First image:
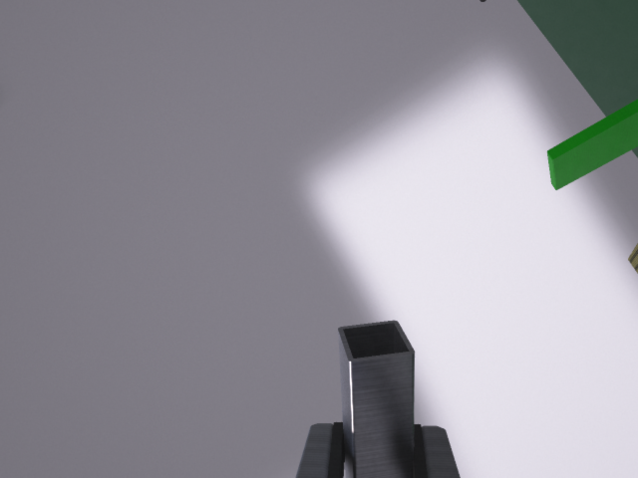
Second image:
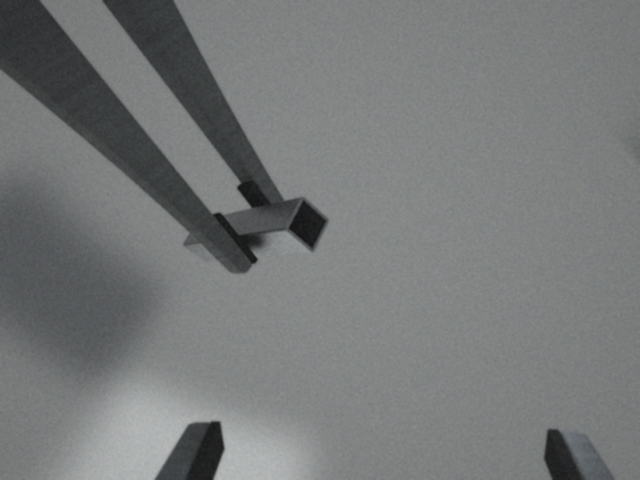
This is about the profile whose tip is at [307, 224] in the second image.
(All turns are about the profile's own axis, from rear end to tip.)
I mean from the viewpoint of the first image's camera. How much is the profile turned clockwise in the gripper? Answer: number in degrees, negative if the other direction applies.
-13.7
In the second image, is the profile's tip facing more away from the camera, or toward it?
Toward
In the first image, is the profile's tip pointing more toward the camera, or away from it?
Toward
